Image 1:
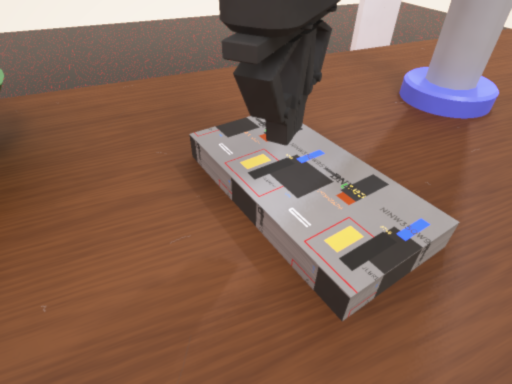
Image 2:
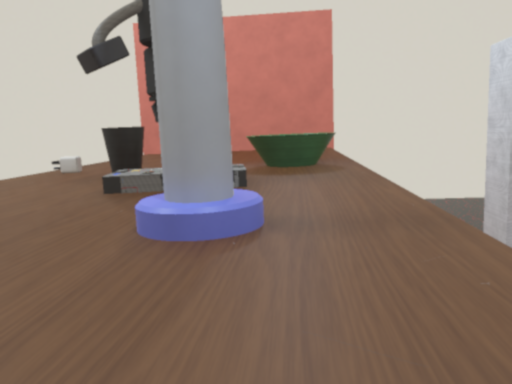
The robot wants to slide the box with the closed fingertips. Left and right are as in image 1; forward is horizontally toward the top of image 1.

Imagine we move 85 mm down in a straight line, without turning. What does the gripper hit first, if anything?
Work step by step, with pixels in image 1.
Path of the gripper's tip: (284, 132) to (276, 242)
Height above the table: 61 mm to -23 mm
After 42 mm, a finger hits the box at (272, 190).
Answer: The box
